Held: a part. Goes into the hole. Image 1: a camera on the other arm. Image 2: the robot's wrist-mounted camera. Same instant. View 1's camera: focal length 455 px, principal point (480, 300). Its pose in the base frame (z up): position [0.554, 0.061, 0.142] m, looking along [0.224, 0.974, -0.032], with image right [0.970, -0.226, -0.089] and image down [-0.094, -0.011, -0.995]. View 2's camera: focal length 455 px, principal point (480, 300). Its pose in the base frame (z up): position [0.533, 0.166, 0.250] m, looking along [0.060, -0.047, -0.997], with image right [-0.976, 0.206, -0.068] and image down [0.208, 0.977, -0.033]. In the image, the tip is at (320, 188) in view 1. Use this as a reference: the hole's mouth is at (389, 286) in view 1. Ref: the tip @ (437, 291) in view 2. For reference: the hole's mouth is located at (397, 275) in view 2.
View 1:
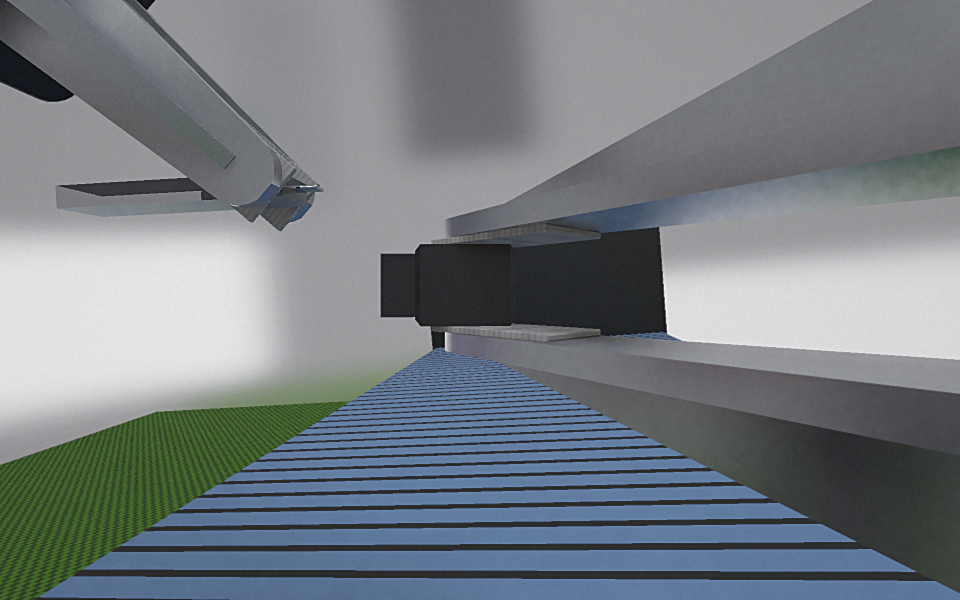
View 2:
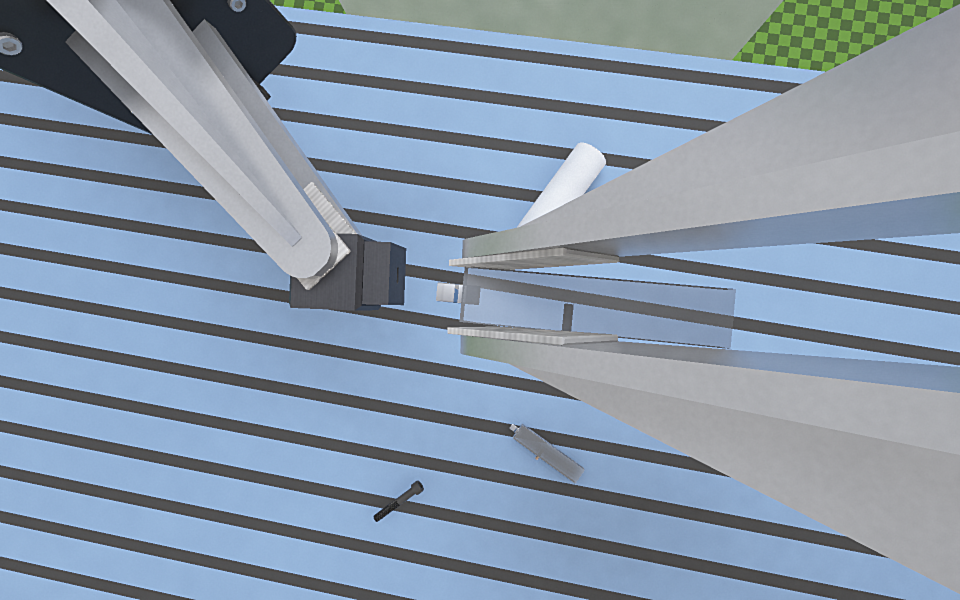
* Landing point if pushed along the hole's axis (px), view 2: (362, 289)
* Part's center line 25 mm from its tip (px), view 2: (570, 304)

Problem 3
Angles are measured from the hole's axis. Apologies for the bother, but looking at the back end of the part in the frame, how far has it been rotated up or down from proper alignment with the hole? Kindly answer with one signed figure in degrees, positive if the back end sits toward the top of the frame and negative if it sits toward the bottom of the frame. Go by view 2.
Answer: -3°

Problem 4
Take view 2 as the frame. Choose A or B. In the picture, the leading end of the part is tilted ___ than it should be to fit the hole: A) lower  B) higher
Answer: B
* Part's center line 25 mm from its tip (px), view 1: (203, 195)

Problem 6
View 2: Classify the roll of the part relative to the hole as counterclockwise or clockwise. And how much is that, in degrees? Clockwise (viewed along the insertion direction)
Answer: 0°
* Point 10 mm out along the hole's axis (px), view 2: (438, 276)

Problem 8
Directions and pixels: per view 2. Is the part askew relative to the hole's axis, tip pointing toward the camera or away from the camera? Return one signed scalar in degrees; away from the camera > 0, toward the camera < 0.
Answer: -2

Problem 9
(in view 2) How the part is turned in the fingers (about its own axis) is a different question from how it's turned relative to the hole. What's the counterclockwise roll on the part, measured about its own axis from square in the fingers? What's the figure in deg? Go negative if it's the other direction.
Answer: 0

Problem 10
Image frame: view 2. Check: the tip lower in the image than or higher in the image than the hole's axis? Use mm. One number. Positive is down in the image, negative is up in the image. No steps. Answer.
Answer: 3.2

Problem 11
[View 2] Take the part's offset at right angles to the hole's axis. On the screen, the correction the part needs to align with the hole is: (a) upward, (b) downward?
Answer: (a) upward
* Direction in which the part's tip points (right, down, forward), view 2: [-0.99, -0.09, 0.12]
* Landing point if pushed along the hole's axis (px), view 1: (393, 188)
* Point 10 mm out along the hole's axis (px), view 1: (337, 286)

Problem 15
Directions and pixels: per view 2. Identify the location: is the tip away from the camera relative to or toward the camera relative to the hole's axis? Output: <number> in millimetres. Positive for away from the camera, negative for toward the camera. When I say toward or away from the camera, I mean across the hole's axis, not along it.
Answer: -20.0

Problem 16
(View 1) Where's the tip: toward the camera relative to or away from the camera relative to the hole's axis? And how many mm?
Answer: 6.6 mm away
